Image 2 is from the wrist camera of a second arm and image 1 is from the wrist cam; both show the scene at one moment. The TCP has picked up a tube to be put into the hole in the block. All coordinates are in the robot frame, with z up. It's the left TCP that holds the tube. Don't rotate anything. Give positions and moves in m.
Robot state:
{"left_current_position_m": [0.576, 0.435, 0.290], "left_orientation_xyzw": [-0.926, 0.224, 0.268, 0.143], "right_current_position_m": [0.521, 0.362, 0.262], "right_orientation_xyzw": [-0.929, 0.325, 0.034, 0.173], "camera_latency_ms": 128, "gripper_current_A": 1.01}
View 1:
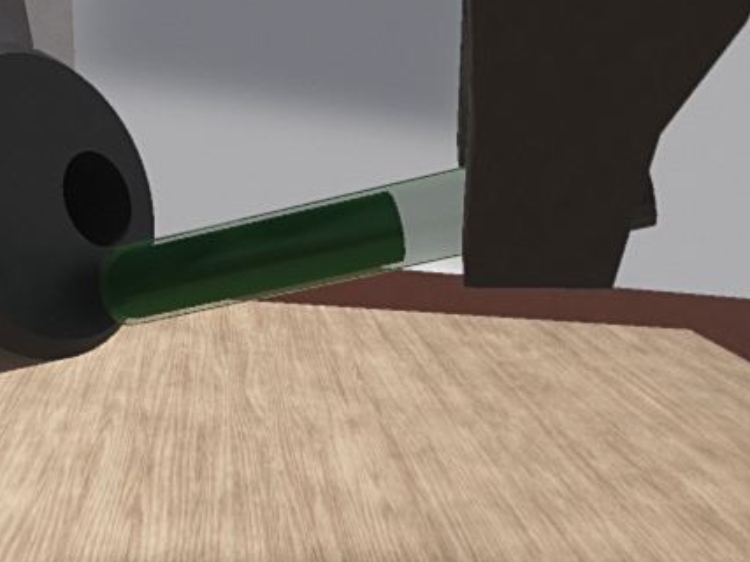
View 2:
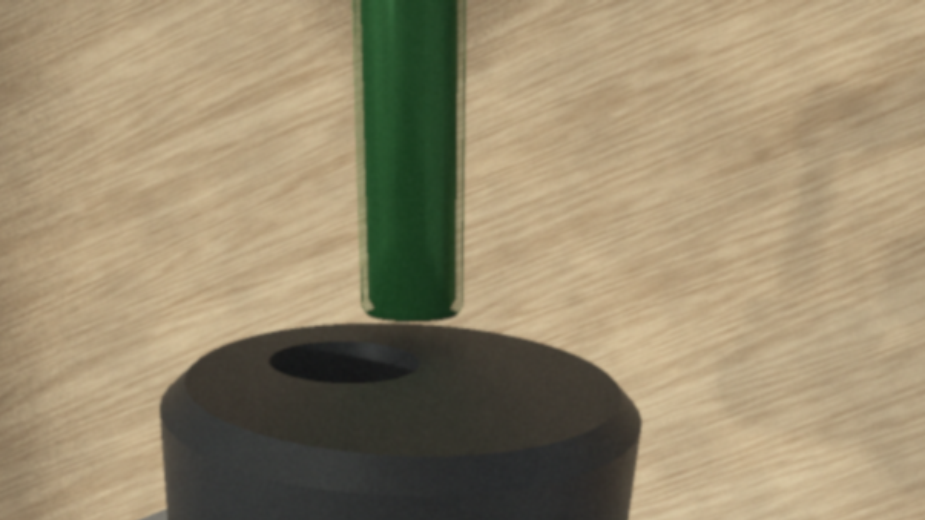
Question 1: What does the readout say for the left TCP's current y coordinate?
0.435
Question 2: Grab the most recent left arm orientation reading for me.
[-0.926, 0.224, 0.268, 0.143]
